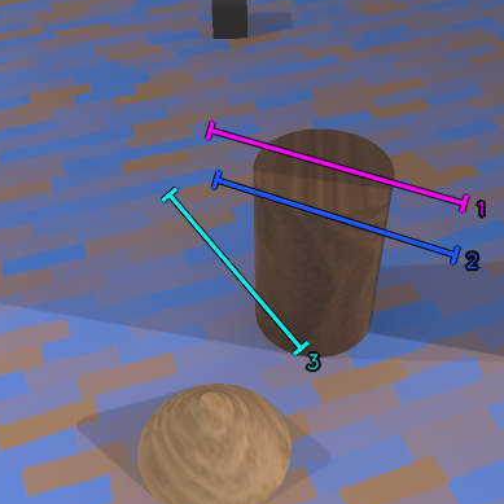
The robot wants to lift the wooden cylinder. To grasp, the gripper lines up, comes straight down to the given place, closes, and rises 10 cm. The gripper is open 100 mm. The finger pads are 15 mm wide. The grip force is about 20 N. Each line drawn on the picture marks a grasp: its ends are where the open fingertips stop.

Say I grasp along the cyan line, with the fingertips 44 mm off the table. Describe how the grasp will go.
The fingers miss it, and close on air.
